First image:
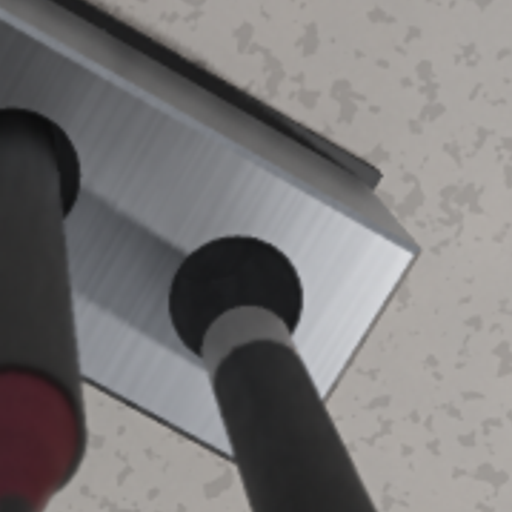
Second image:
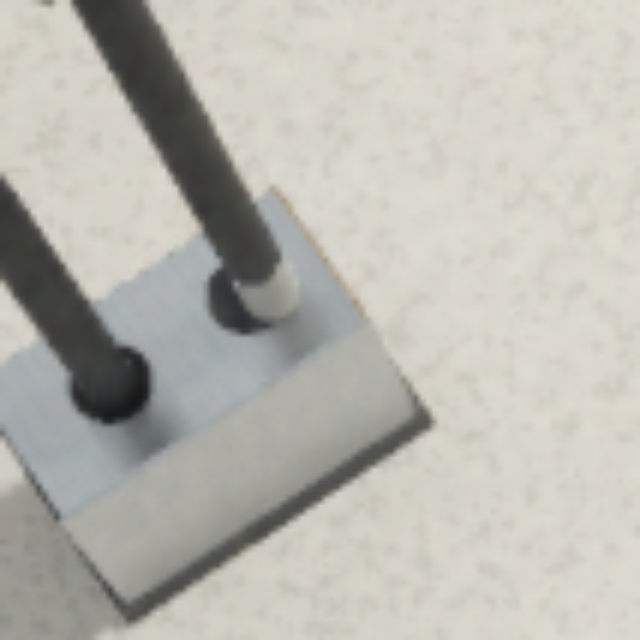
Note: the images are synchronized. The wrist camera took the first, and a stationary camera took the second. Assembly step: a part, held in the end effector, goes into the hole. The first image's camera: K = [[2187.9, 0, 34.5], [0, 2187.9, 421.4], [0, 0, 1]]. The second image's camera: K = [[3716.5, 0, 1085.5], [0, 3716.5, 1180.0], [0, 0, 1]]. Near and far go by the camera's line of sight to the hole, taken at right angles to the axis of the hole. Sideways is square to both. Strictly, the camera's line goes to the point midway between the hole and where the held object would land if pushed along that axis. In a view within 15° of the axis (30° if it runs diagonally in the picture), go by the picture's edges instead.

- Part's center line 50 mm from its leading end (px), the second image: [190, 148]
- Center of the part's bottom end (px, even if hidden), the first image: [246, 347]
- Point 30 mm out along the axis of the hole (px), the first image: [271, 385]
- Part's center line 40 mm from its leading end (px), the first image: [298, 476]
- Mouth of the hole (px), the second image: [247, 294]
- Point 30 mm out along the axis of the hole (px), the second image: [198, 209]
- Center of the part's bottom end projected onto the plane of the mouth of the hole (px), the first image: [244, 343]
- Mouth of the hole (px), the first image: [236, 301]
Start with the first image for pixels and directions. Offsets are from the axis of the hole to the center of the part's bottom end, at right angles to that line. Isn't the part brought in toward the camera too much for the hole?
No
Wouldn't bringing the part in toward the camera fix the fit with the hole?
Yes
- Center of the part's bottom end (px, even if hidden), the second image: [273, 296]
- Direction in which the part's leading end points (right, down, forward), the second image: [0.01, 0.18, 0.98]
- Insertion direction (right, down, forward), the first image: [-0.01, -0.29, 0.96]
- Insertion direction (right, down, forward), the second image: [0.01, 0.18, 0.98]
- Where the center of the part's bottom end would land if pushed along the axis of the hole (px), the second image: [275, 299]
